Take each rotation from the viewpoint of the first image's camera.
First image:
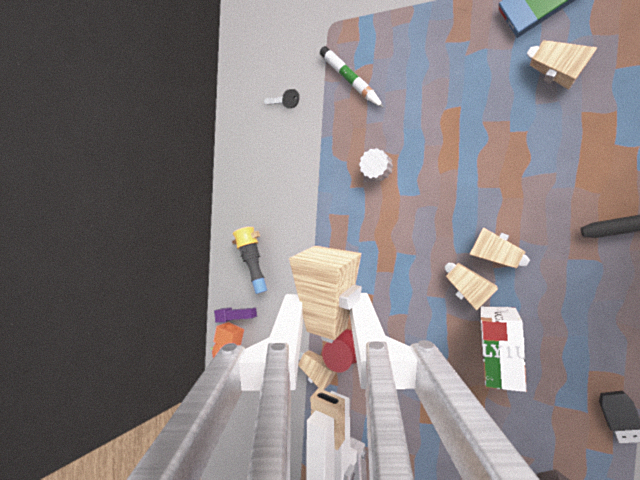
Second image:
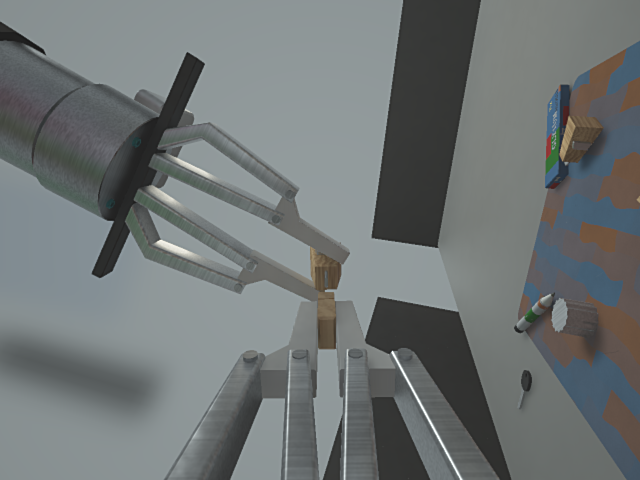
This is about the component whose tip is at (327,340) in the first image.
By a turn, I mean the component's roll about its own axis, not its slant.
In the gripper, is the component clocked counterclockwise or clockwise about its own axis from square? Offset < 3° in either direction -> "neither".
clockwise

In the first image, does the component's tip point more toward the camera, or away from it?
away

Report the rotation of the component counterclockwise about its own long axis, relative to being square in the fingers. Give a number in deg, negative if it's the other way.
-31
